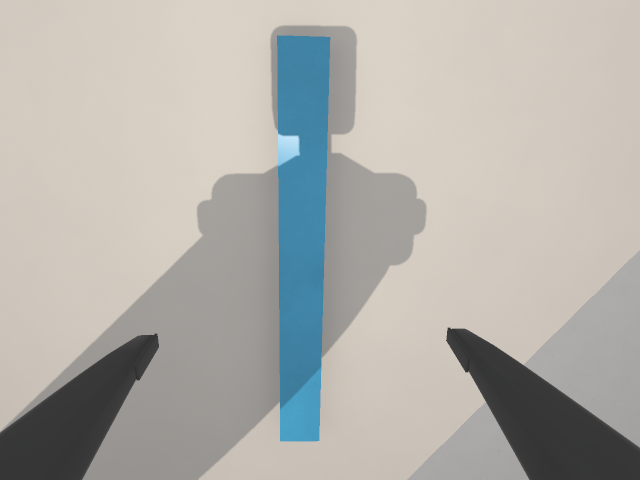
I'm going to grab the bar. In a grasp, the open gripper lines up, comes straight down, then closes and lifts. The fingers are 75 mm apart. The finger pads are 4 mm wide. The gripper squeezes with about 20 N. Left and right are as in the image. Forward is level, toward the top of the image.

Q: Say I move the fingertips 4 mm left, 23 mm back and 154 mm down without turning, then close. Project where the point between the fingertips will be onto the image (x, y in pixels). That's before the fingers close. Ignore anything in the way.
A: [296, 239]

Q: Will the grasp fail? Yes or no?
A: Yes

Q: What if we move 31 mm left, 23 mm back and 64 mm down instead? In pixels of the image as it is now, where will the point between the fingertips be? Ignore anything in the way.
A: [229, 306]

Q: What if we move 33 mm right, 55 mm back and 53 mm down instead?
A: [382, 385]
